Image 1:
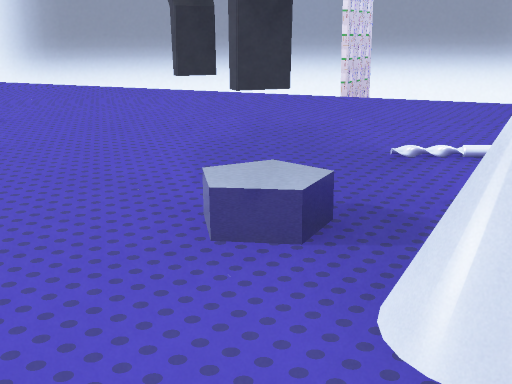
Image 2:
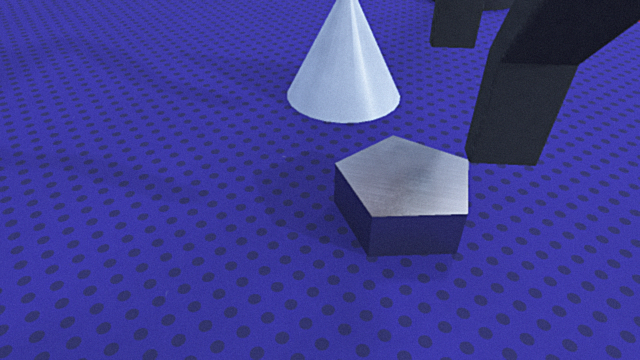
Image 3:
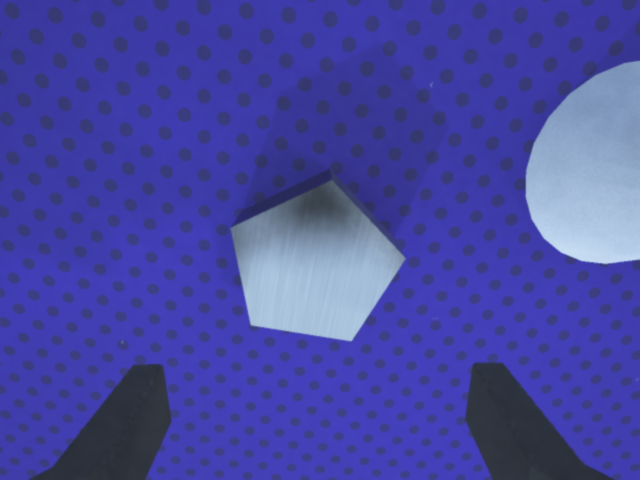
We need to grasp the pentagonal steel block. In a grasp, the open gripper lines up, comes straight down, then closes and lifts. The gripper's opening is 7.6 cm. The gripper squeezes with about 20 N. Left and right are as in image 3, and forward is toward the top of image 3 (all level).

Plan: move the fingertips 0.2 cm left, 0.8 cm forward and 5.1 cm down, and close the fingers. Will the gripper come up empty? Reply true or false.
false

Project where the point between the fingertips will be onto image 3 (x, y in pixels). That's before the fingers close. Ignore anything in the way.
(312, 280)
